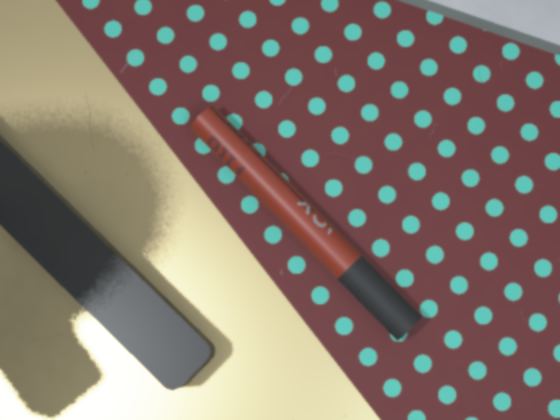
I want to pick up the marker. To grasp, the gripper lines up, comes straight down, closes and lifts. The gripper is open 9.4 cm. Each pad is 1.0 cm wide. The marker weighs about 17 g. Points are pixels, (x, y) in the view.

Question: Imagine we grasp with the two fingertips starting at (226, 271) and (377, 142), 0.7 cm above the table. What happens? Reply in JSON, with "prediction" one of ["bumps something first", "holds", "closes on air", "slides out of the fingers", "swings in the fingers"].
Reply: {"prediction": "holds"}
